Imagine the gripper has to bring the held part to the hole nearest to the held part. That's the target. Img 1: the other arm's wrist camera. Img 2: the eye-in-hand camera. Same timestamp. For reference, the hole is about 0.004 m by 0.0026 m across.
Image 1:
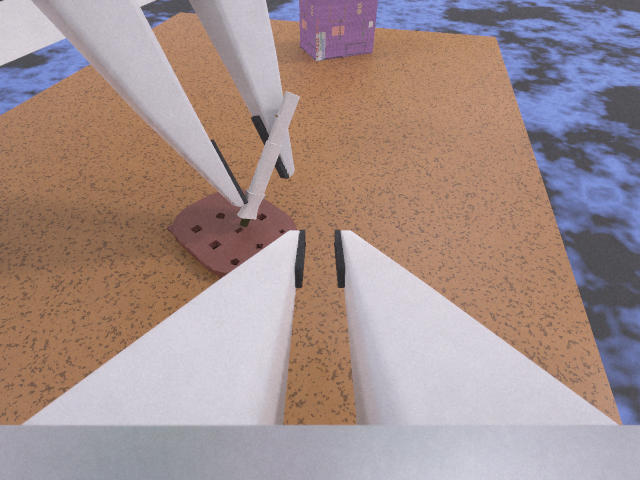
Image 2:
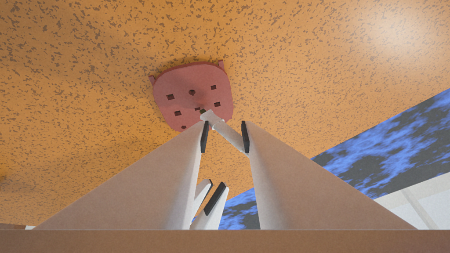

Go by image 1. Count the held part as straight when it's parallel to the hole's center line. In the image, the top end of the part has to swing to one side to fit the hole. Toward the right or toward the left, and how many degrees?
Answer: Toward the left, 27°

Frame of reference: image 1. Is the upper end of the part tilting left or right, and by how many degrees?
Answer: Right, 27 degrees

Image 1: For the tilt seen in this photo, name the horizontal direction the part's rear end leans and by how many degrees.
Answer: Right, 27°

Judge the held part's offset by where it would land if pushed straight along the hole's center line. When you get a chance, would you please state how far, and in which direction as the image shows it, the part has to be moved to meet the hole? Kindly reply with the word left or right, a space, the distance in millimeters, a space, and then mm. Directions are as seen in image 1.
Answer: left 2.5 mm

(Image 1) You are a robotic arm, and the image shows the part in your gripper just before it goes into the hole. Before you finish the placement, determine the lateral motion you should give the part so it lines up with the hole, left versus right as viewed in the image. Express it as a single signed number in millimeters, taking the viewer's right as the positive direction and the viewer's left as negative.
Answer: -2.5 mm

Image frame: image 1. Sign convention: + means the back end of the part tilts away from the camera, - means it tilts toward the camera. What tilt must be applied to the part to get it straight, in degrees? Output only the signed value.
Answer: -16

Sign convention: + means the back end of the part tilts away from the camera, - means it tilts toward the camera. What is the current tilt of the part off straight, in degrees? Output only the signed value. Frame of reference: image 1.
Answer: +16

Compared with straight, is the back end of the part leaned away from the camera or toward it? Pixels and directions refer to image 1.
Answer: Away from the camera
